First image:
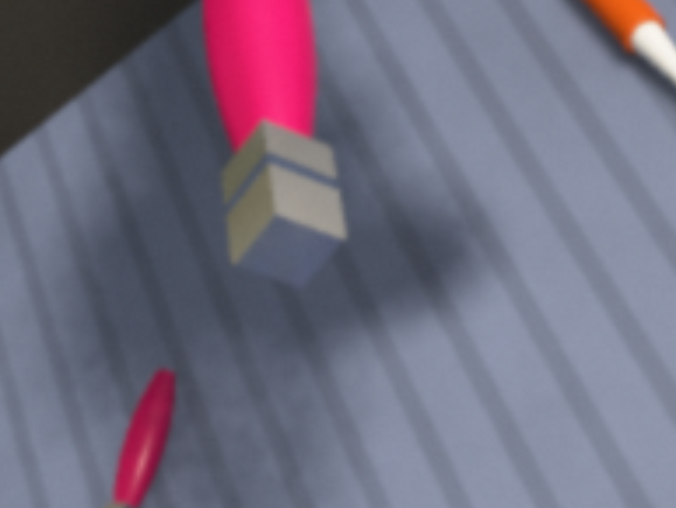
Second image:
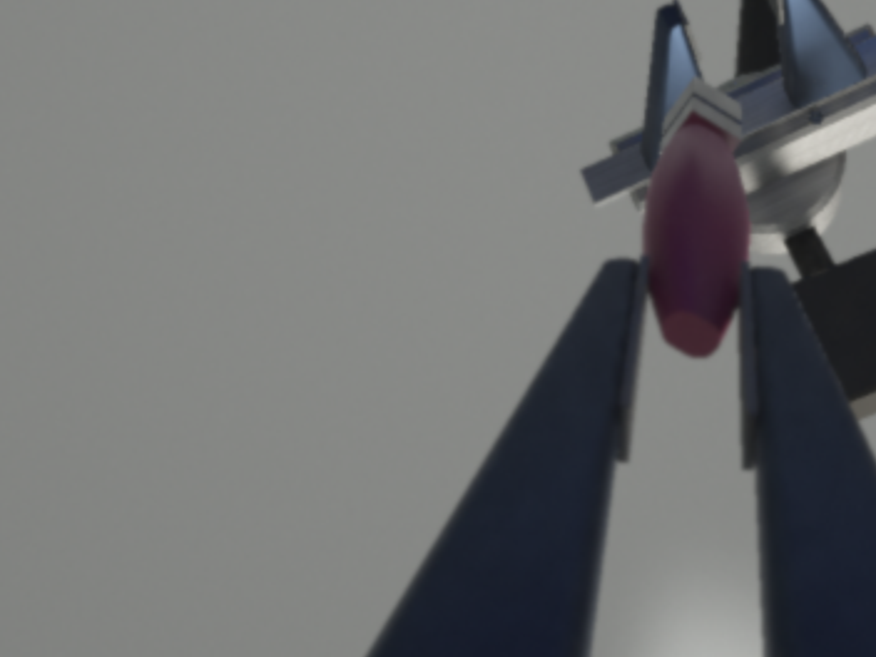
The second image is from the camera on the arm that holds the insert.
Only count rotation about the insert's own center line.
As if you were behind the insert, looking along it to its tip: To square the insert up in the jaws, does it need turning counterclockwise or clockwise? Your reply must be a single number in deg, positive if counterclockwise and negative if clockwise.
+31
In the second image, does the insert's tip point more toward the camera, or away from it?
away
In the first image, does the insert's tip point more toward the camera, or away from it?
toward
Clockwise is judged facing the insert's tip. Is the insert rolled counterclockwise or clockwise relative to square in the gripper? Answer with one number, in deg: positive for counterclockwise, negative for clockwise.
+31
